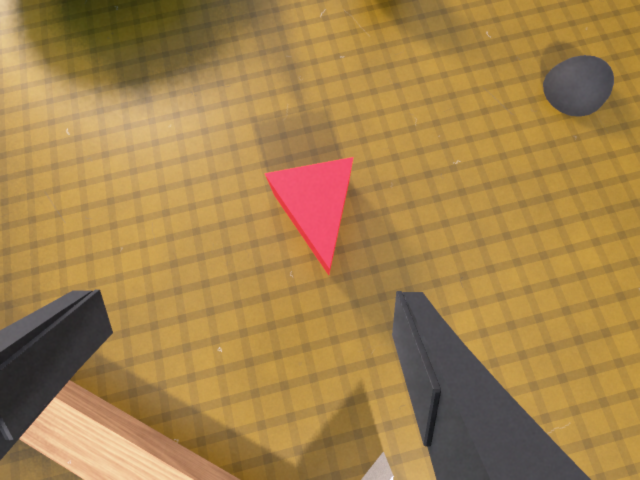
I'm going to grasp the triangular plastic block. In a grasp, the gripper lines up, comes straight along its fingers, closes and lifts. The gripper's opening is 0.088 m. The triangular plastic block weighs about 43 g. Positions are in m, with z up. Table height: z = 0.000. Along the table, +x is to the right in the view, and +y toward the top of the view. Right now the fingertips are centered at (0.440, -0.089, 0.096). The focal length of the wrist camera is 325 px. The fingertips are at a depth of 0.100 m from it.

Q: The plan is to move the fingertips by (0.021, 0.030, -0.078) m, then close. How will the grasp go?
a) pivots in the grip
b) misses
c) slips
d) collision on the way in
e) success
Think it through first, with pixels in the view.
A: Open fingertips: (243, 257) and (400, 257)
Their height above the table: 0.018 m
Way in: clear.
The fingers overlap it by 0.018 m from their tips.
Width at the pads: 0.012 m
Once gripped, the pads press on it about 25° from head-on.
Weight: about 43 g
Center of mass: (316, 208)
The pads can hold that.
Answer: e

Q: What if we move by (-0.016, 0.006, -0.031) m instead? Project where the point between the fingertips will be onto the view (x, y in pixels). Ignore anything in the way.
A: (229, 297)

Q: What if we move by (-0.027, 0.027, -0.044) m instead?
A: (216, 252)

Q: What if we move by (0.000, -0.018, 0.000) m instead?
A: (246, 374)

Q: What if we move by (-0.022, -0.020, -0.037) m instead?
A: (213, 363)

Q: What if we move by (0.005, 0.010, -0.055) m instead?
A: (288, 290)

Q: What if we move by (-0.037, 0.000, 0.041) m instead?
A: (0, 312)

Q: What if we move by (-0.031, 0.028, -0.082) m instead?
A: (231, 262)

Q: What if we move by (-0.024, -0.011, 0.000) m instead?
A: (168, 350)
